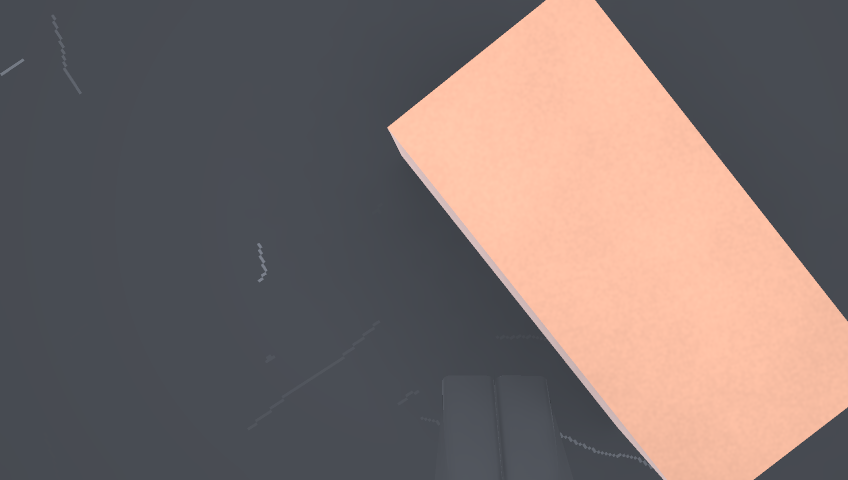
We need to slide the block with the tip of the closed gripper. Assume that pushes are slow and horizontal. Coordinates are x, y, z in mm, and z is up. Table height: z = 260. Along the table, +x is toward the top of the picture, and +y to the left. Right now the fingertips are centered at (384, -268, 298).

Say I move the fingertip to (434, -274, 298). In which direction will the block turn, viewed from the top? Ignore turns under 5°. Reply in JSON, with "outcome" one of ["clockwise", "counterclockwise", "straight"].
{"outcome": "clockwise"}
